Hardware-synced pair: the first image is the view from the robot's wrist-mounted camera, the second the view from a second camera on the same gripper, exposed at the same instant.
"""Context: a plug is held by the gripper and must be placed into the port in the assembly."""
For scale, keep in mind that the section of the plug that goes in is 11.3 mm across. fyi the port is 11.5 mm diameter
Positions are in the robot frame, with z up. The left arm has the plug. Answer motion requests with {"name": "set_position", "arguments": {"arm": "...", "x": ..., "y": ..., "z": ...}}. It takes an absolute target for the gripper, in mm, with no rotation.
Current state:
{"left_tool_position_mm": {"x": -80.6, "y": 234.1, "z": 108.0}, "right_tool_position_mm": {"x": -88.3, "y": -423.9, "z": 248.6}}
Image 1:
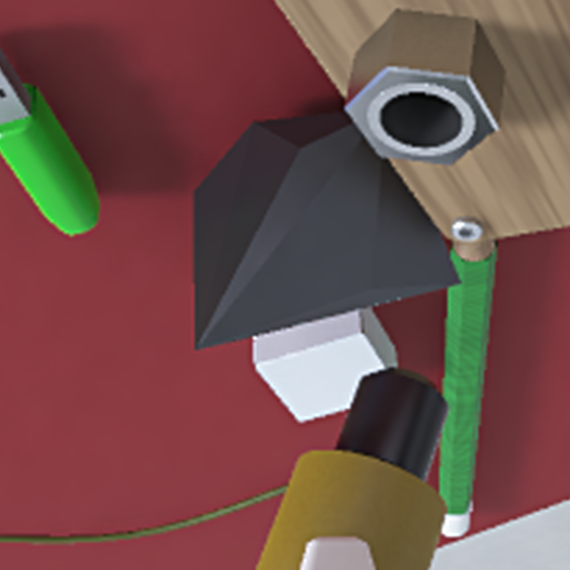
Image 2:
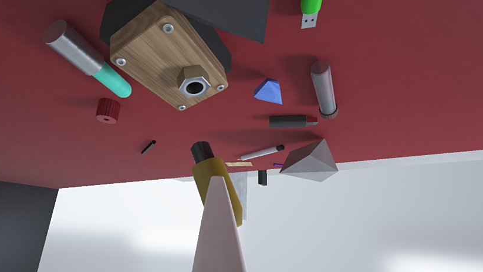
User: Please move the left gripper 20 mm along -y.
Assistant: {"name": "set_position", "arguments": {"arm": "left", "x": -80.6, "y": 214.1, "z": 108.0}}
